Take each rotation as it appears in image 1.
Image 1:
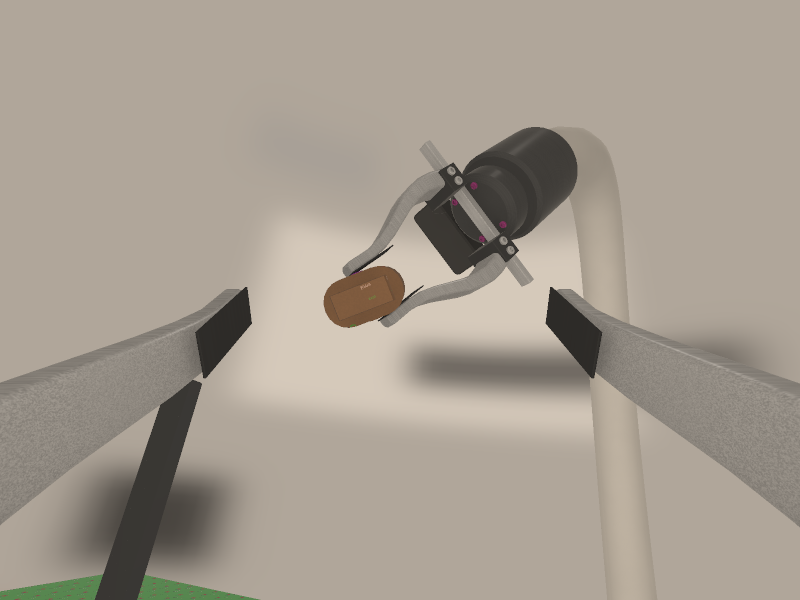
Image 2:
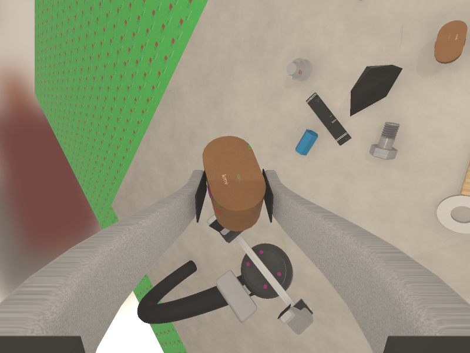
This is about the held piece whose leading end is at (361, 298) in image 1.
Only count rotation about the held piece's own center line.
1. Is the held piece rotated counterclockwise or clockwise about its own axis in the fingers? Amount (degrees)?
16.0° clockwise
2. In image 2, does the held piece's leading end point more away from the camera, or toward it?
away
